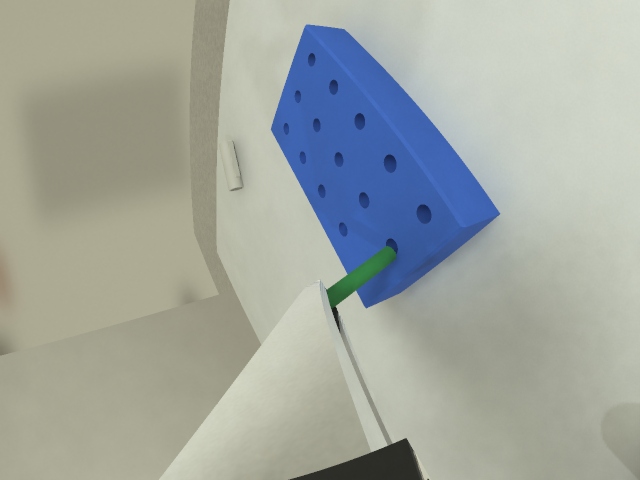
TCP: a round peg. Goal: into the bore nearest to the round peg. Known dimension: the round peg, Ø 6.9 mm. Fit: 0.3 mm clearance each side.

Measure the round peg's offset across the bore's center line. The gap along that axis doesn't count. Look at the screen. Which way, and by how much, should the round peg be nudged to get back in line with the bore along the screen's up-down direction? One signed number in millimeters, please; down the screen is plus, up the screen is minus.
-2.2 mm
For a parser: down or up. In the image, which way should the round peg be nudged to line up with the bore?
up
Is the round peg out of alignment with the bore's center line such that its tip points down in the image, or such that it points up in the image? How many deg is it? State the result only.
Up, 14°
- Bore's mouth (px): (391, 246)
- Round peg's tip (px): (390, 252)
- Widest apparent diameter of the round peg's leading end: 14 px
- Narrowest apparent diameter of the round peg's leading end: 8 px
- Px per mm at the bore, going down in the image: 2.3
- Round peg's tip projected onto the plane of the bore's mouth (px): (394, 251)
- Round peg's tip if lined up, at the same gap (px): (388, 248)
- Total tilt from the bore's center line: 15°
